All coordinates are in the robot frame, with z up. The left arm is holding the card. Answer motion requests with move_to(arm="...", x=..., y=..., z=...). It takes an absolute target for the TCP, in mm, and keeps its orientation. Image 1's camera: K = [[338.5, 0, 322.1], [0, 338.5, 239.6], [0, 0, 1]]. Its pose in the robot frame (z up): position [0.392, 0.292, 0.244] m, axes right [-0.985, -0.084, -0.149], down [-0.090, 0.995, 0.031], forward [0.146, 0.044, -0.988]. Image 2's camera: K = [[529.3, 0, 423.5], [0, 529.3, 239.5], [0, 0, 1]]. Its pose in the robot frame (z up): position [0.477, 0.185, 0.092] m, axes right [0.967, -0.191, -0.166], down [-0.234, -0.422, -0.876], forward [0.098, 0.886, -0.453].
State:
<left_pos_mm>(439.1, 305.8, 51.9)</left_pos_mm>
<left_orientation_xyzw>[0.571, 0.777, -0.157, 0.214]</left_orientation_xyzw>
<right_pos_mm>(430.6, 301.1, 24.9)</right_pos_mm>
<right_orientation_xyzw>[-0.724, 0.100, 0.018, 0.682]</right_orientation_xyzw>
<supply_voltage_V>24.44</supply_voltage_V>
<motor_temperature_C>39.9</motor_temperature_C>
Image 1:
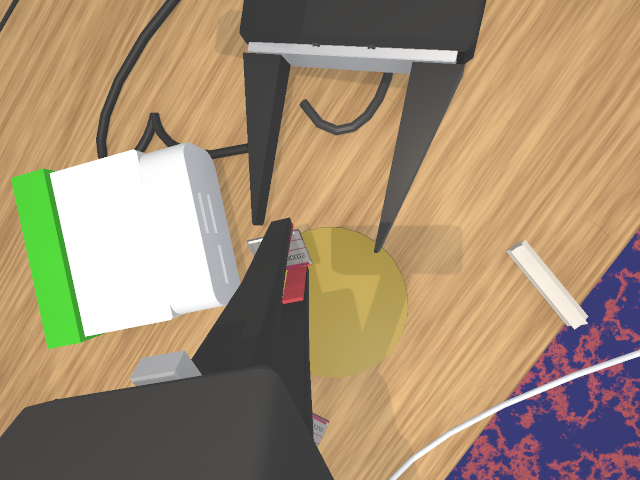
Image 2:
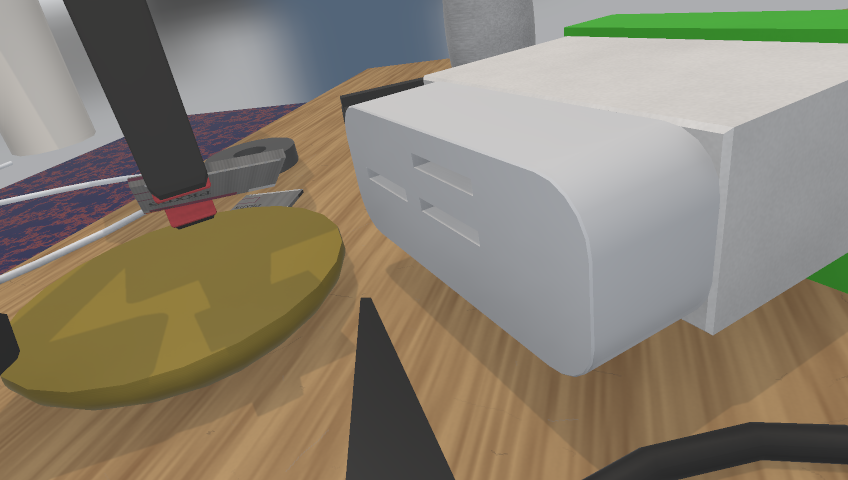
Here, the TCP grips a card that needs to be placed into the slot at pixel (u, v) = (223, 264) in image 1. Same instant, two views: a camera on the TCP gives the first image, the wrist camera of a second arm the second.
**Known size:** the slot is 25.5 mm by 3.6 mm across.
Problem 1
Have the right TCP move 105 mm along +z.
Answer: move_to(arm="right", x=430.6, y=301.1, z=129.9)
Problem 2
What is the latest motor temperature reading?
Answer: 39.9 C
